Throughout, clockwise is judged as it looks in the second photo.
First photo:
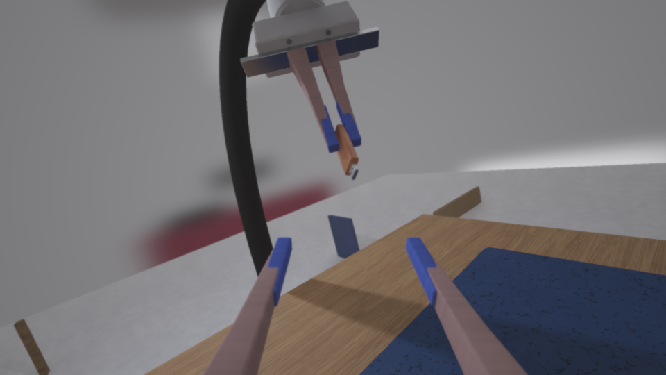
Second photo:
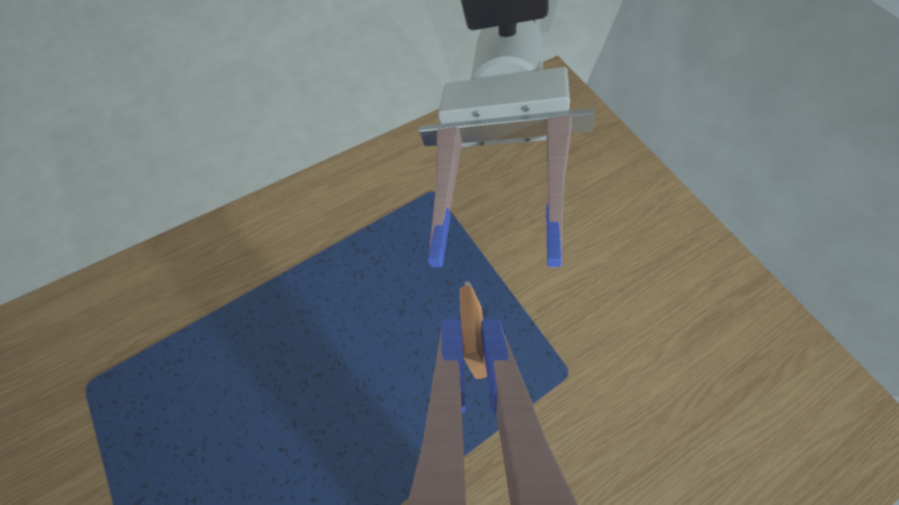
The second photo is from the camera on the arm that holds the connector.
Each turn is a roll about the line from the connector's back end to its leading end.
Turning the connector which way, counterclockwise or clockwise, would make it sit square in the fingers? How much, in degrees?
23 degrees clockwise

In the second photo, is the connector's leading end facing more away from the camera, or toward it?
away

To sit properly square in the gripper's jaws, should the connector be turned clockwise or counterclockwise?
clockwise
